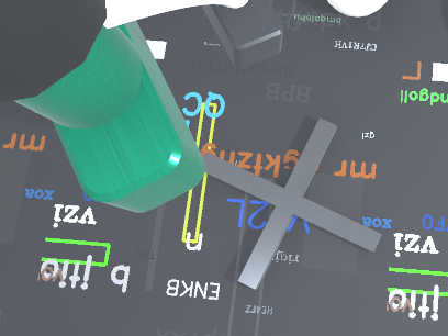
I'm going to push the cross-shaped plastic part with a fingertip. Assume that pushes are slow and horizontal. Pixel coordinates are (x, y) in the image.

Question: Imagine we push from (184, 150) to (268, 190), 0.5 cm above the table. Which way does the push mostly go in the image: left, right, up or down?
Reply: right

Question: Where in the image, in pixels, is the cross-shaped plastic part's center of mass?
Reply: (289, 201)

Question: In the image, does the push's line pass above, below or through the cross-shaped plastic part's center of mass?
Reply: Through it

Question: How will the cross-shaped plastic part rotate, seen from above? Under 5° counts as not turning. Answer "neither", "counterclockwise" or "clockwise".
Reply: neither
